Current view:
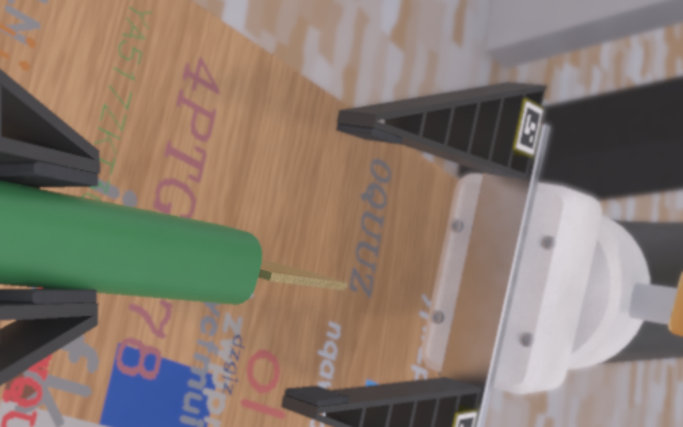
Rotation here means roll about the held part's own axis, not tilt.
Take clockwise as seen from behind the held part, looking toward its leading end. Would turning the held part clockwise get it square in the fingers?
no
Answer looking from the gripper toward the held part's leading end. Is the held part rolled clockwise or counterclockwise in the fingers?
clockwise
